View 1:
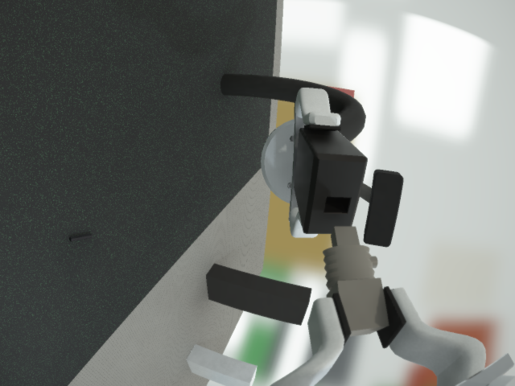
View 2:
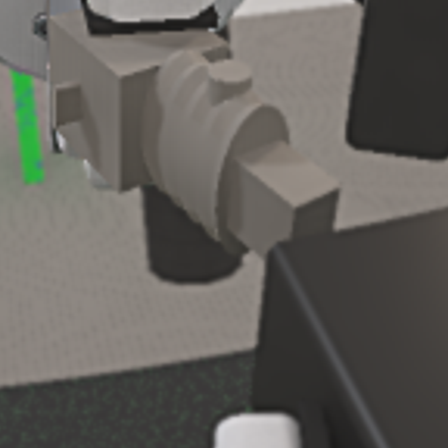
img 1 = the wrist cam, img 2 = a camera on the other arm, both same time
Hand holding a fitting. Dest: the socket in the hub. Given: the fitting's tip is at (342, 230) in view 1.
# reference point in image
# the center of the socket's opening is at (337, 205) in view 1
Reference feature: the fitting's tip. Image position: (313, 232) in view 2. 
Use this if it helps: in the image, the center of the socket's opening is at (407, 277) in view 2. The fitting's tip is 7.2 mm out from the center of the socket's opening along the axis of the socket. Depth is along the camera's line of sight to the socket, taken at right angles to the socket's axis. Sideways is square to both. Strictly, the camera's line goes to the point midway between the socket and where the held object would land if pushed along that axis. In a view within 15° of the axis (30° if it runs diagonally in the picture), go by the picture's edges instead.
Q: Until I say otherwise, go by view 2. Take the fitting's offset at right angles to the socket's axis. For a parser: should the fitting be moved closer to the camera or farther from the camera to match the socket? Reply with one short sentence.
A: It should be moved farther from the camera.
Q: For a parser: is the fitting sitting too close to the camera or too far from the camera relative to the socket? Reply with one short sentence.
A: It is too close to the camera.
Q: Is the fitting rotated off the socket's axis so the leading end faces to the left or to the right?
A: right
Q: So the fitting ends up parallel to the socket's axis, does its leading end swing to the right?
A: no
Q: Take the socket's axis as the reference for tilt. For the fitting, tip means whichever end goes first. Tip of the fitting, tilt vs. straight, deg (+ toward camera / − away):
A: -10°
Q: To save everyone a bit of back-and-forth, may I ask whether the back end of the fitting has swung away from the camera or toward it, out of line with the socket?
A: Toward
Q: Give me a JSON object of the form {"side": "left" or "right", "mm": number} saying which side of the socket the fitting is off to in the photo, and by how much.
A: {"side": "left", "mm": 6}
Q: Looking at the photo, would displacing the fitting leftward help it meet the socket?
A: No
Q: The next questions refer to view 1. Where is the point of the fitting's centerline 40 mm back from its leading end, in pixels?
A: (356, 320)
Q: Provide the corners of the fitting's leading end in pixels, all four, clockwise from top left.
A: (334, 226), (355, 226), (350, 234), (331, 234)
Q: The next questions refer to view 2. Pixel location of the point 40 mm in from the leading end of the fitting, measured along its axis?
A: (120, 74)
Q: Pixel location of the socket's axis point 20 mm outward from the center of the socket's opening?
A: (335, 171)
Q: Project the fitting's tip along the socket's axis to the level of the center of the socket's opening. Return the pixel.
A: (338, 275)
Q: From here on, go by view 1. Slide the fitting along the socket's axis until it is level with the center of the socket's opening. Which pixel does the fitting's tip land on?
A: (339, 221)
